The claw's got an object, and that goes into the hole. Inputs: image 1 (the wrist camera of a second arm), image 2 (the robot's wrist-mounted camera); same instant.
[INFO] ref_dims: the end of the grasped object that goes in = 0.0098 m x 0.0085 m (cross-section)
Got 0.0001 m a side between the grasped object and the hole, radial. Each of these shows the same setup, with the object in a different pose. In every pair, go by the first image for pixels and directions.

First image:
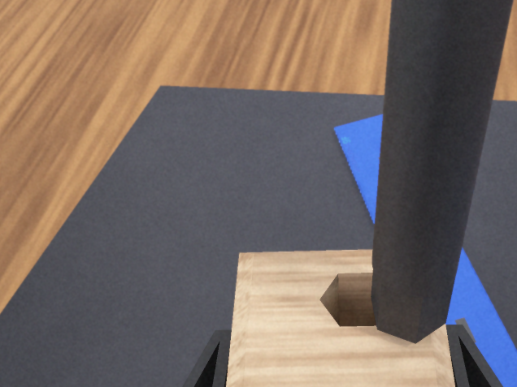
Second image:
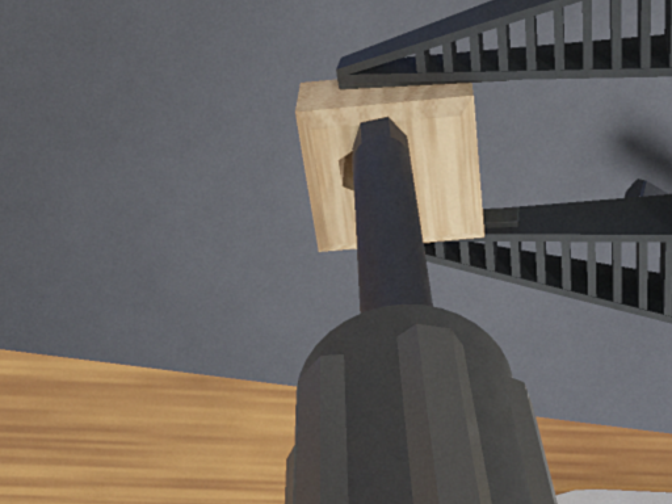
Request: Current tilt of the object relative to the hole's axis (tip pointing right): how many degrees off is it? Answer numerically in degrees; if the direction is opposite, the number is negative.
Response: -2
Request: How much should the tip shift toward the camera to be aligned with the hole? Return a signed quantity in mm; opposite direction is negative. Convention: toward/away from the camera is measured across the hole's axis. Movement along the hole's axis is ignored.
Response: -3
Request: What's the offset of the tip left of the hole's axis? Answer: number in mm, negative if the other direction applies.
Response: -6
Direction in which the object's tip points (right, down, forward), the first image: [0.00, 0.69, 0.72]

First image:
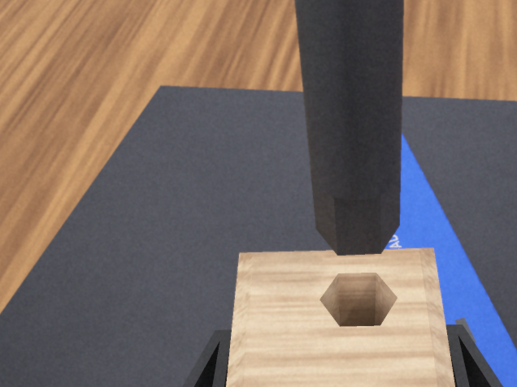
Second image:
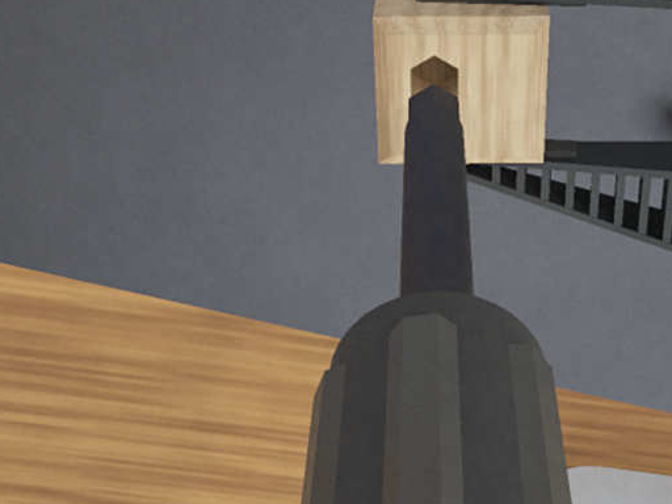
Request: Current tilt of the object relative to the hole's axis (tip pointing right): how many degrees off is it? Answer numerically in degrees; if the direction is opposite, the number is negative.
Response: 2
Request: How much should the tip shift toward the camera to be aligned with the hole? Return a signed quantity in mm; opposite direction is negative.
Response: 0
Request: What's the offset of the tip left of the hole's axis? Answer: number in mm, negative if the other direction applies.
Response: 0
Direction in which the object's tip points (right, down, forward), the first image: [0.06, 0.72, 0.69]

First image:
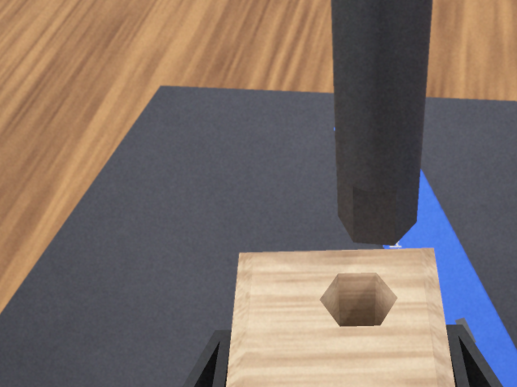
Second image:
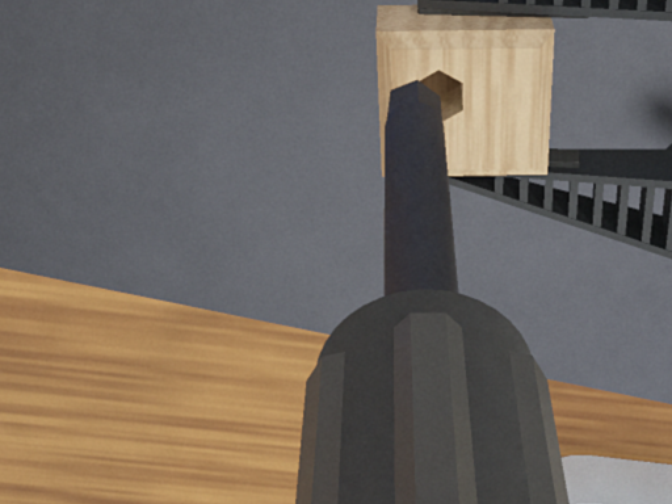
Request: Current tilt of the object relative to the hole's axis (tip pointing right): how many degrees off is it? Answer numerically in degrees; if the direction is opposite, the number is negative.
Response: 0
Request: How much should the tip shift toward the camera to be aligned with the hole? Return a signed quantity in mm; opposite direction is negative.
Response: 5
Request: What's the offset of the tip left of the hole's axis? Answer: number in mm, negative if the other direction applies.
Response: -2
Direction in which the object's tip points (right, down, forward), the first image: [0.04, 0.73, 0.69]

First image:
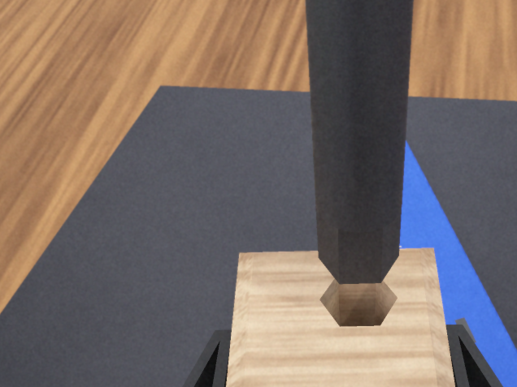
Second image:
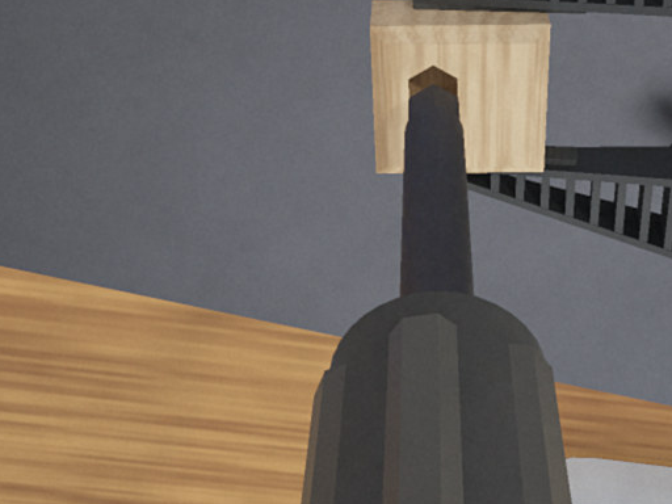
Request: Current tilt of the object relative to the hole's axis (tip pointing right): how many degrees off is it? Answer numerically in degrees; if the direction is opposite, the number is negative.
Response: 0
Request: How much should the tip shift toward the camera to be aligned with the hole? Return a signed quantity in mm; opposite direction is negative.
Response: 0
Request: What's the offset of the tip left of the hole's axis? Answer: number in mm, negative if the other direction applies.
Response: 0
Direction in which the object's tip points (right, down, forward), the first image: [0.03, 0.74, 0.68]
